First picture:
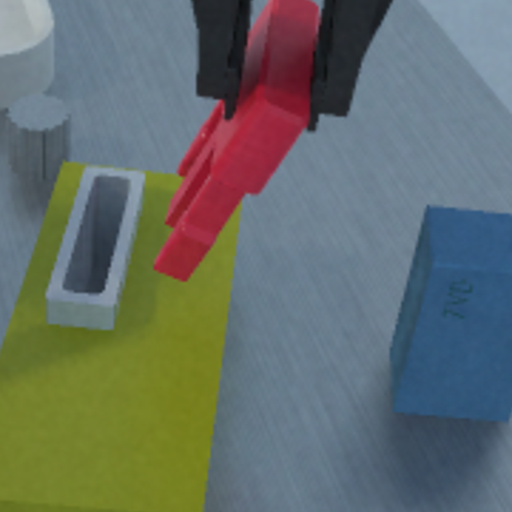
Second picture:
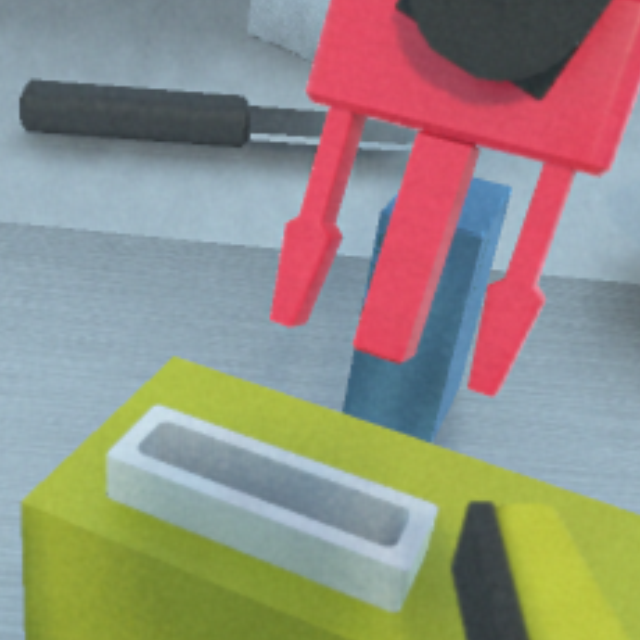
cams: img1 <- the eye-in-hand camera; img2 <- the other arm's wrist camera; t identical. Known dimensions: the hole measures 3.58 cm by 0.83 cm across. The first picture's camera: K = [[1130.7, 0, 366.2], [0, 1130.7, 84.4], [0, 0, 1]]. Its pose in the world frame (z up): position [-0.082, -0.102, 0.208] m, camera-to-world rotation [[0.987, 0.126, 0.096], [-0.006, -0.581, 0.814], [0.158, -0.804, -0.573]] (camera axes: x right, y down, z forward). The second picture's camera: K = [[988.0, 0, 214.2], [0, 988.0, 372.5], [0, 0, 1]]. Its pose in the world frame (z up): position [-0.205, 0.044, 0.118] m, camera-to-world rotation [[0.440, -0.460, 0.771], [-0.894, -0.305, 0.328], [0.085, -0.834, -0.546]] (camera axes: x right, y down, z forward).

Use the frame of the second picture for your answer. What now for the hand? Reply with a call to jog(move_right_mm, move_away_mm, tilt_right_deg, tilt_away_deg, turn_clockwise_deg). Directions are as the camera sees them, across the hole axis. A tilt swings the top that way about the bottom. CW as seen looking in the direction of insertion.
jog(-11.4, -15.3, -6, -19, -1)
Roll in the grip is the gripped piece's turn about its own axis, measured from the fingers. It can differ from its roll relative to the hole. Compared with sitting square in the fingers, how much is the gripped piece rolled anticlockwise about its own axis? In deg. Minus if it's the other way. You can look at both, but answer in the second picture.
0
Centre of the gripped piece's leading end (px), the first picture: [182, 220]
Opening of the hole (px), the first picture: [99, 231]
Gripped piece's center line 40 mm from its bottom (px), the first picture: [271, 81]
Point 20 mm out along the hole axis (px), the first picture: [101, 158]
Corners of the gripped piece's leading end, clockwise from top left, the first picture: [178, 164], [208, 176], [186, 283], [152, 269]
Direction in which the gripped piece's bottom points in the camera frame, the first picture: [-0.49, 0.70, 0.52]
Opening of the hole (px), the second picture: [270, 480]
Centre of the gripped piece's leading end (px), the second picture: [382, 353]
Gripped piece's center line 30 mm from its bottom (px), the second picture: [453, 127]
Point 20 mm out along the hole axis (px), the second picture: [290, 347]
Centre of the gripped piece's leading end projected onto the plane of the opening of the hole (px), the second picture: [367, 428]
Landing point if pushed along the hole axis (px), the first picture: [178, 264]
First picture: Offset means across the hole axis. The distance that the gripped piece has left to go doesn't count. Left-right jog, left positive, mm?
17 mm
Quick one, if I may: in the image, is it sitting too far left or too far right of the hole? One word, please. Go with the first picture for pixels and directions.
right
